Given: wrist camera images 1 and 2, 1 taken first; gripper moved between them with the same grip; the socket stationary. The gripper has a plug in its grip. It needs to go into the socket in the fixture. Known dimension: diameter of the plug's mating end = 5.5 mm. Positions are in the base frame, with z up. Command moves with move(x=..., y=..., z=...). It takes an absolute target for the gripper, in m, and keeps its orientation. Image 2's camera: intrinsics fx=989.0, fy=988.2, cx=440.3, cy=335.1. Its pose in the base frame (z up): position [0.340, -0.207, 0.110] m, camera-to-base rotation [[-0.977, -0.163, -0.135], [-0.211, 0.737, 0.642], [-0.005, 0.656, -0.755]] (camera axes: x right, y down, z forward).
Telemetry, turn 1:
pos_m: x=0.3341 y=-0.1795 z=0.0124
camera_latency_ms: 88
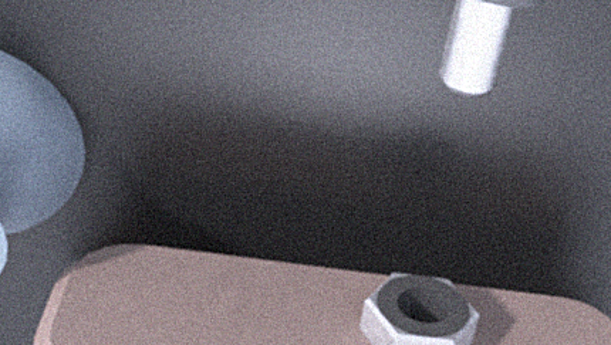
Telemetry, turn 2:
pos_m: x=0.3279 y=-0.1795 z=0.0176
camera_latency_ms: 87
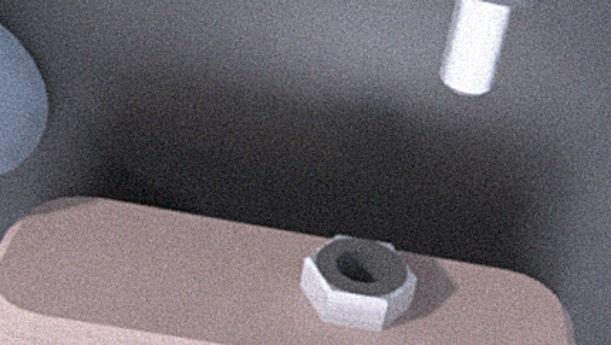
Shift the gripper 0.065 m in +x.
move(x=0.3929, y=-0.1795, z=0.0176)
